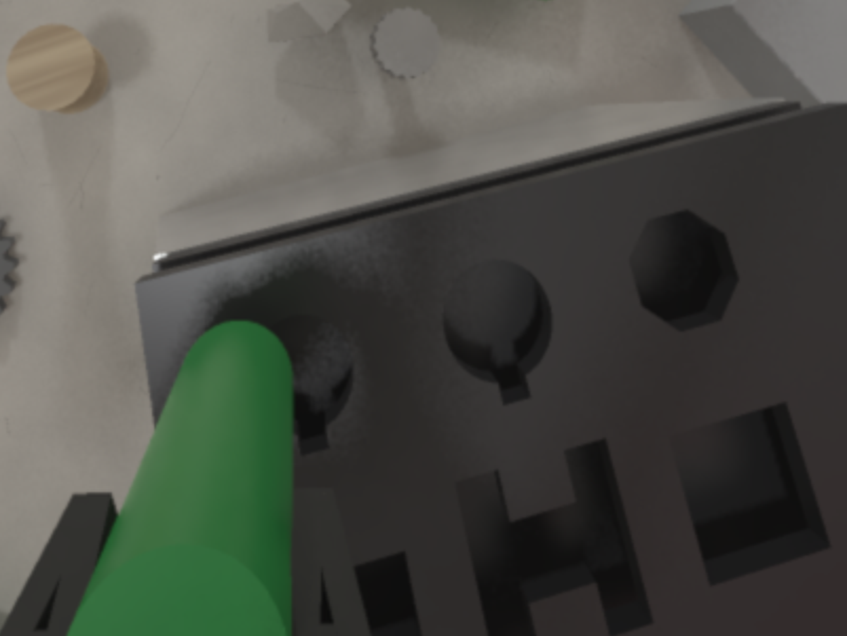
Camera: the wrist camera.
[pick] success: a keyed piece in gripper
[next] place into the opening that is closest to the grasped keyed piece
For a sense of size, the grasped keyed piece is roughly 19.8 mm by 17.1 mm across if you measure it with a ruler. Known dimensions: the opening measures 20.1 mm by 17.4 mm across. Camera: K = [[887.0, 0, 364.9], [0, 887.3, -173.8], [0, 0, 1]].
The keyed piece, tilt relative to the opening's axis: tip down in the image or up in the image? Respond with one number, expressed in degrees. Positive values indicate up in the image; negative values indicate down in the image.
-0.5
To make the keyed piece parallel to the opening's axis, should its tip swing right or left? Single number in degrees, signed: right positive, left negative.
0.7
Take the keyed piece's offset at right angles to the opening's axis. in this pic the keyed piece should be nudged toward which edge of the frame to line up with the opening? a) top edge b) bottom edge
b
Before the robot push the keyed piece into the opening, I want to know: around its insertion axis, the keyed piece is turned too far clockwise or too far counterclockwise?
Too far clockwise
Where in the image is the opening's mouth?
(301, 373)
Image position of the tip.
(235, 384)
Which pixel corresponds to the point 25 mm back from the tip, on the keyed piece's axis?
(223, 445)
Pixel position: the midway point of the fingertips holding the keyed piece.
(205, 503)
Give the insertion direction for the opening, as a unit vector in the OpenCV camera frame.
[-0.06, 0.29, 0.96]
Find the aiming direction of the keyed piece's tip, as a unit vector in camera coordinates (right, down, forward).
[-0.08, 0.30, 0.95]
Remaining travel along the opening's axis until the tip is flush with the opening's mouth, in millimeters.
Can't tell exactly from nearly end-on: roughly 4 to 22 mm. A look from the side would help.
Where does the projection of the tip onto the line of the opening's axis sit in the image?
(300, 398)
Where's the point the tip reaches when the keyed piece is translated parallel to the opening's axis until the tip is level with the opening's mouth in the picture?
(241, 360)
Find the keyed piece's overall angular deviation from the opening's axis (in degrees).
0.8
